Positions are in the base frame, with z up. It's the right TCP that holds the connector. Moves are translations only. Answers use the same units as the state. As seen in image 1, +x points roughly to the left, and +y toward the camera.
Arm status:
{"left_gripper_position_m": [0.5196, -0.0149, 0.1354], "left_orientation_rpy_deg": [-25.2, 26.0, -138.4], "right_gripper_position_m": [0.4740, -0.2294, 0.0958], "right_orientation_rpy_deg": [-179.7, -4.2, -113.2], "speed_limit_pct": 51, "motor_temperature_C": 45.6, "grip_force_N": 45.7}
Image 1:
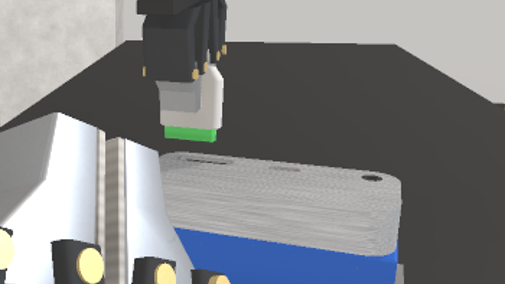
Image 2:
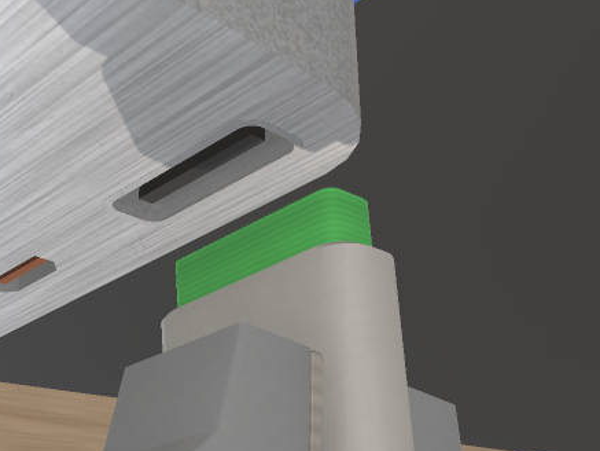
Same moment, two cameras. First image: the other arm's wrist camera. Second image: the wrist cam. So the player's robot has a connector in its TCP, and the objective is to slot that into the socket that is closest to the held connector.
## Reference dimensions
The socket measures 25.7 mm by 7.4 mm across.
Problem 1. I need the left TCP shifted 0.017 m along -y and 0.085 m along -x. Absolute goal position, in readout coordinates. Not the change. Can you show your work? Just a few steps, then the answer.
Now at [0.5196, -0.0149, 0.1354]
Move by [-0.0850, -0.0170, 0.0000]
x: 0.5196 - 0.0850 = 0.4346
y: -0.0149 - 0.0170 = -0.0319
z: 0.1354 + 0.0000 = 0.1354
=> [0.4346, -0.0319, 0.1354]
